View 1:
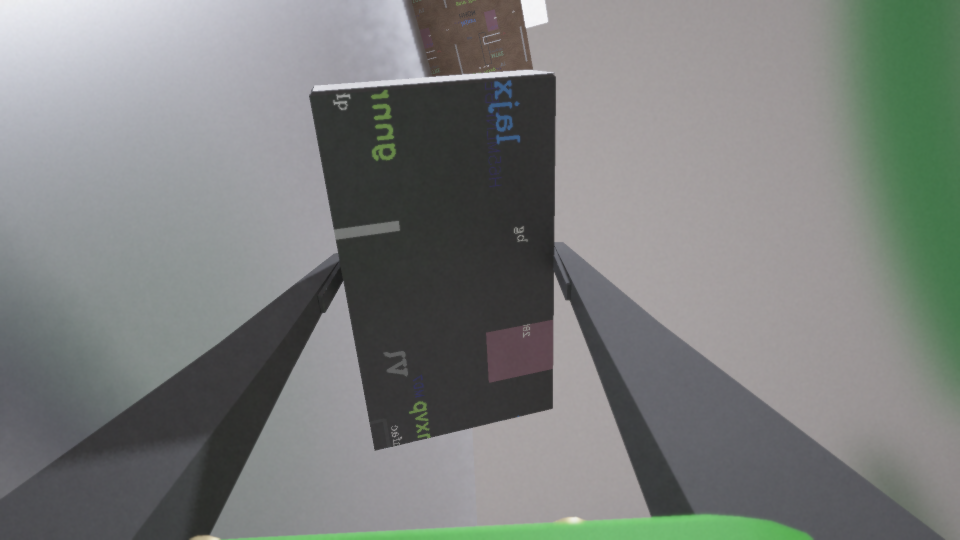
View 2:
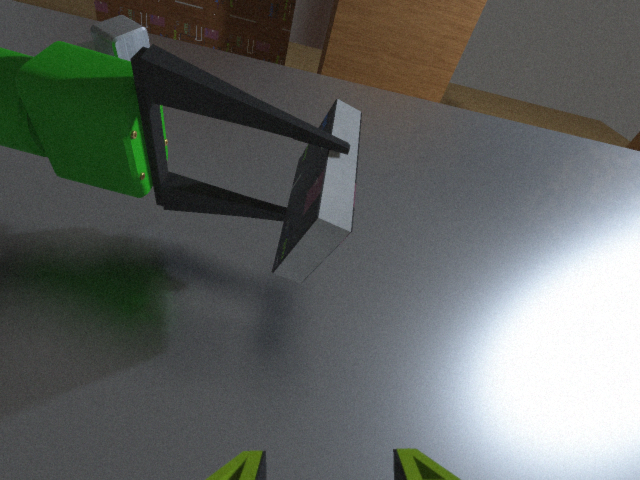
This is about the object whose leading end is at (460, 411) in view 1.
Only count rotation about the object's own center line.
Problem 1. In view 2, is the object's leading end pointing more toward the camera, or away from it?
Toward
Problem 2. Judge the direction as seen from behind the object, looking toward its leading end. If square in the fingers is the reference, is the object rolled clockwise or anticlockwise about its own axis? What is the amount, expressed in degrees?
14° anticlockwise
